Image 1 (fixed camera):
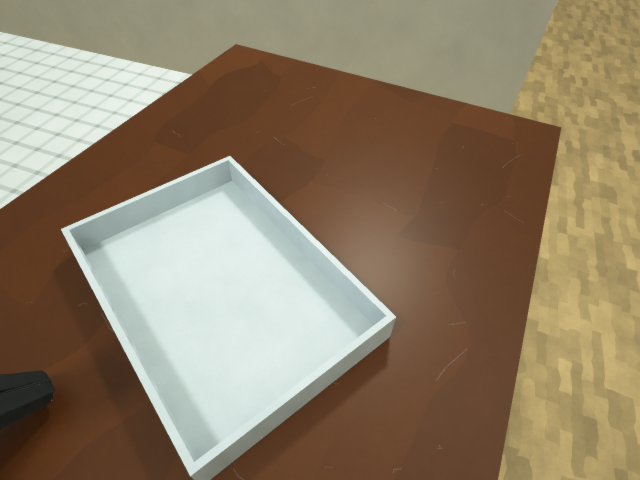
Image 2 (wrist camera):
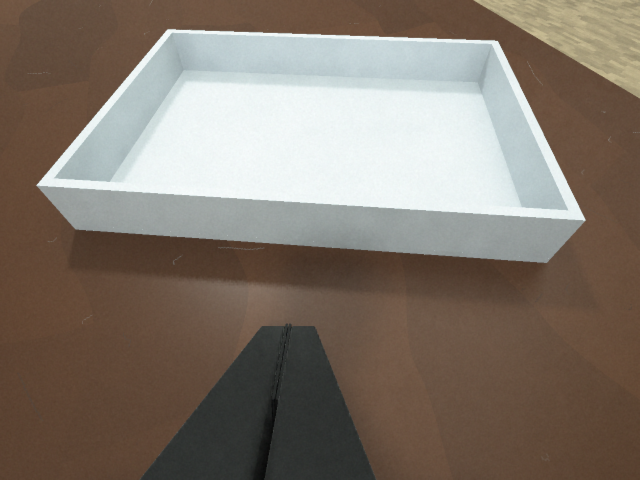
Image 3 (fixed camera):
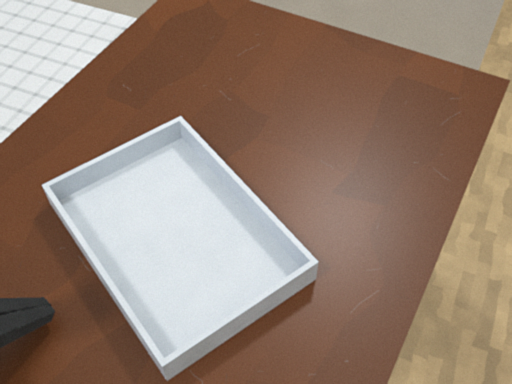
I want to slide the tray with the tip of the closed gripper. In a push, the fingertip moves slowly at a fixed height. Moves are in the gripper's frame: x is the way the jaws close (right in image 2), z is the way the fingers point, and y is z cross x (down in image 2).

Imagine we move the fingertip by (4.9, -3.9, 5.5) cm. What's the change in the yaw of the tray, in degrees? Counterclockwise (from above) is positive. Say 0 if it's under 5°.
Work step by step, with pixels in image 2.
The push goes from (288, 336) to (413, 182).
In image 2, it goes mostly up.
The center of mass is at (317, 131).
The push's line passes right of the center of mass.
Pushing up, right of the center of mass, turns it counterclockwise.
Answer: 17

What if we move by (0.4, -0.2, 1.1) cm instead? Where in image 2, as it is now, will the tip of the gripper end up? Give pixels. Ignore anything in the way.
(303, 312)

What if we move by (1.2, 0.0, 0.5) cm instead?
(327, 328)

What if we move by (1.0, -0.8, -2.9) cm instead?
(322, 380)
